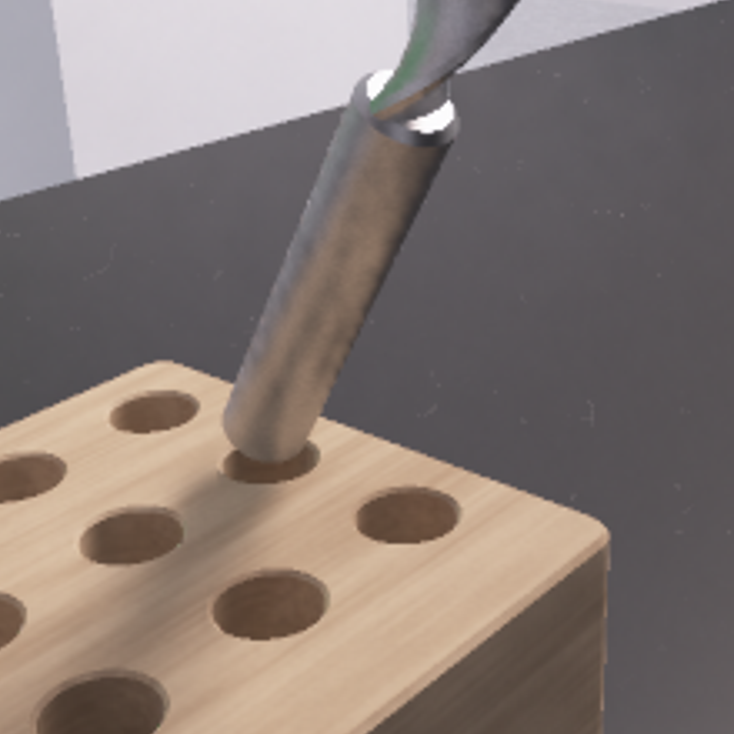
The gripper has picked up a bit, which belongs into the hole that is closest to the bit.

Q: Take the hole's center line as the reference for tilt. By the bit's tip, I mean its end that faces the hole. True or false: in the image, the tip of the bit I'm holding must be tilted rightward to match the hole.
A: True
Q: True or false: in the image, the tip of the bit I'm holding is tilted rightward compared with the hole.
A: False
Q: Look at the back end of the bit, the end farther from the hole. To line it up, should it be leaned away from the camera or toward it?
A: Away
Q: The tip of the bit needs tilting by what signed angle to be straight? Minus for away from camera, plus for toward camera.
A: +27°
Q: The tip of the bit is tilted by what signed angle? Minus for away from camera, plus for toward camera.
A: -27°
